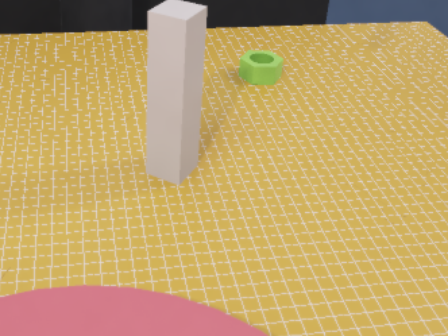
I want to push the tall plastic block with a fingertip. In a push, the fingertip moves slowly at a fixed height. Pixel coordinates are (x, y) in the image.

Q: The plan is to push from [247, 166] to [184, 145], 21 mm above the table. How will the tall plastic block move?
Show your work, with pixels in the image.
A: In the image, it goes mostly left.
The center of mass is at [174, 94]. Projected to the push's height, it's at [173, 142].
The push's line passes through the center of mass.
Pushing left, through the center of mass, slides it with almost no turn.
Answer: It slides along with almost no turn.
